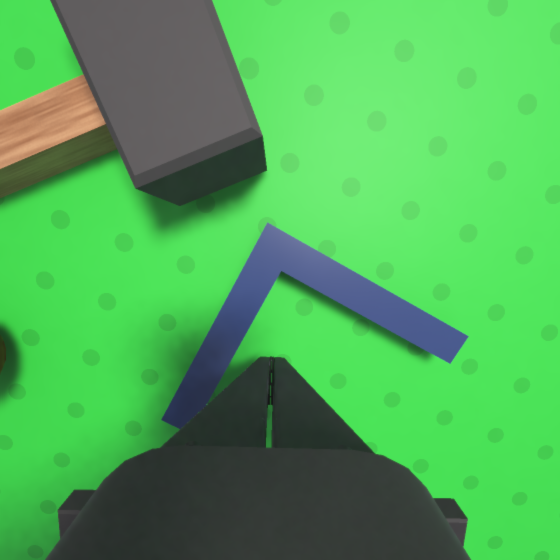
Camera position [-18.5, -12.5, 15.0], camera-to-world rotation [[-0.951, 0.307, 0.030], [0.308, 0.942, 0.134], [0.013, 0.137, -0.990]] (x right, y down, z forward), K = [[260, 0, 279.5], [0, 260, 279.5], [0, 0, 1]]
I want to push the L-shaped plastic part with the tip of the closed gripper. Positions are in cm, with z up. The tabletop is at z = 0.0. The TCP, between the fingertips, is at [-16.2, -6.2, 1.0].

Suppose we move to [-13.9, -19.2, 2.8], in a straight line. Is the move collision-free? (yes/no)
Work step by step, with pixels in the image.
Path of the gripper's tip: [271, 362] to [126, 130]
Height above the table: 1.0 cm to 2.8 cm
After 1.6 cm, a finger hits the L-shaped plastic part at [244, 335].
Answer: no

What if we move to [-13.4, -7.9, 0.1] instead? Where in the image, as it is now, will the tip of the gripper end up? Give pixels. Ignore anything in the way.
[218, 345]
